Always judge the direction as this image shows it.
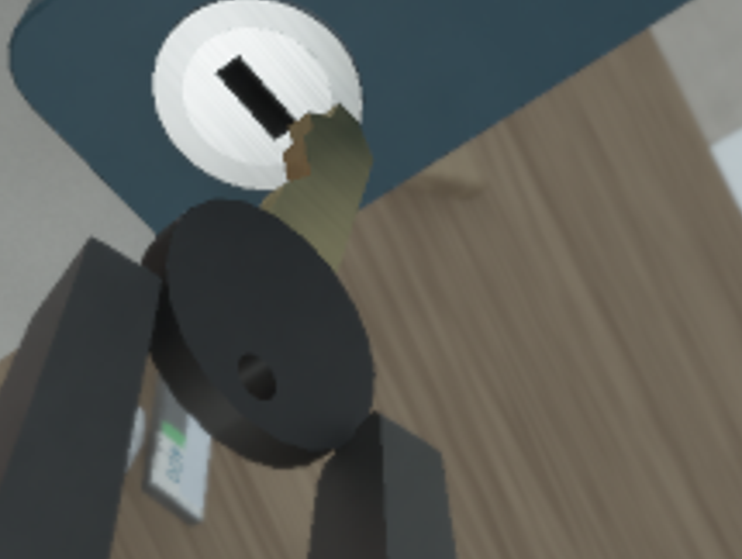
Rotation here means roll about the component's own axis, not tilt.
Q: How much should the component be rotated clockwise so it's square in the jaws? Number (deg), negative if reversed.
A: -10
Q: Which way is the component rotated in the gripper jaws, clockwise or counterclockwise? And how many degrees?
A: Clockwise, 10 degrees
